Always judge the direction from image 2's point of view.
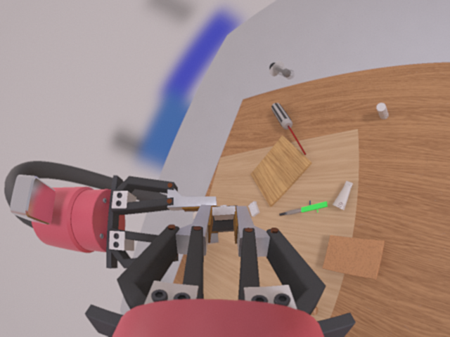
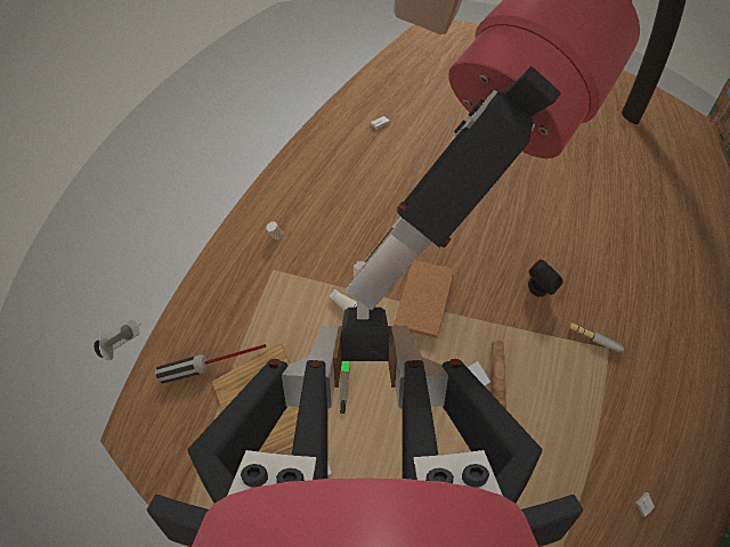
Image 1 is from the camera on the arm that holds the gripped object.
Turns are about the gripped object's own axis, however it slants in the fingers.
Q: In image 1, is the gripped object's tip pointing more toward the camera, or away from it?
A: away
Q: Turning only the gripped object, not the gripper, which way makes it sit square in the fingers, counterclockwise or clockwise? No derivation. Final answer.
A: clockwise
